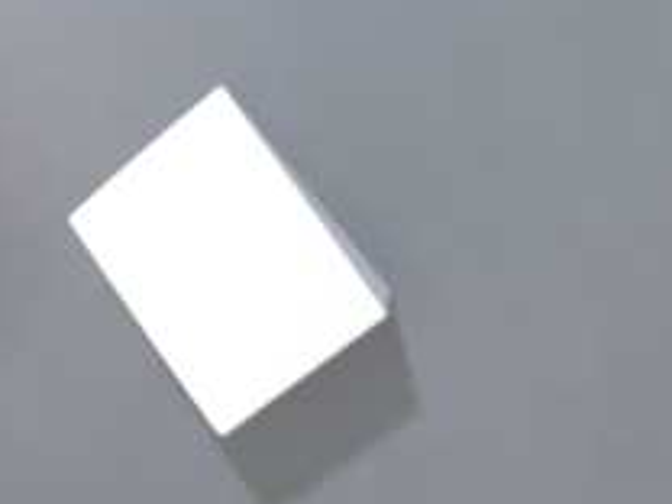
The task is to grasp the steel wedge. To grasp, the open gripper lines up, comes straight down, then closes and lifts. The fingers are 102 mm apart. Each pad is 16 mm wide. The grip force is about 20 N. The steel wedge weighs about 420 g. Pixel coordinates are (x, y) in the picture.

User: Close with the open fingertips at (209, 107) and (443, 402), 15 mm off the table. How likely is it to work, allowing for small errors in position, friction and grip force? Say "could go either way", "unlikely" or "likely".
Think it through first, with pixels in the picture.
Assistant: Way in: clear.
The fingers overlap it by 7 mm from their tips.
They meet a corner or a slope.
That's too steep for friction to hold.
Answer: unlikely
